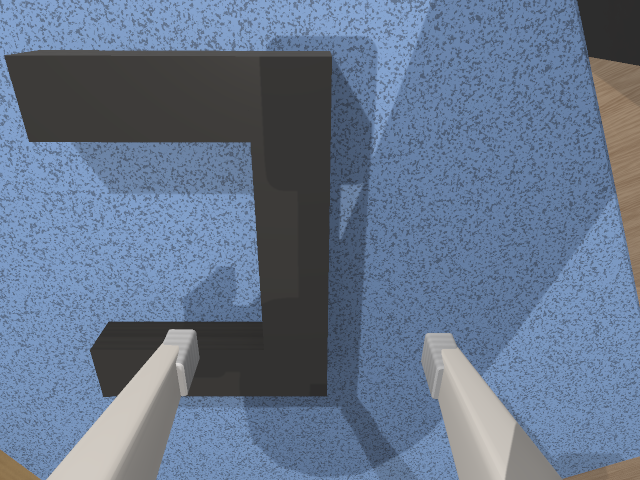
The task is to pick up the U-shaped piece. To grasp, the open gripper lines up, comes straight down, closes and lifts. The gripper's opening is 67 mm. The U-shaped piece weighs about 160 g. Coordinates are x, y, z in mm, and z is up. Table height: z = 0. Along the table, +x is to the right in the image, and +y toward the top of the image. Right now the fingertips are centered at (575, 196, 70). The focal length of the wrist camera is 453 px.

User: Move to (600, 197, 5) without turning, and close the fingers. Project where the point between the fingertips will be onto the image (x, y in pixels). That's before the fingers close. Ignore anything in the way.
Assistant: (372, 242)

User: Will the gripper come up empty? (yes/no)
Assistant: yes

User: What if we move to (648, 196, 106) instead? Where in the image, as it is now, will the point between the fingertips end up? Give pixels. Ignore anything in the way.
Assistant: (629, 447)

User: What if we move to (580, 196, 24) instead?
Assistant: (325, 267)

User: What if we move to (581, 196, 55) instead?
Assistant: (329, 315)

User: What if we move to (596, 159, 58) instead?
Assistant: (369, 405)

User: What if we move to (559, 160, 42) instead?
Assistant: (271, 370)

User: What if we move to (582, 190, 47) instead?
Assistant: (330, 315)
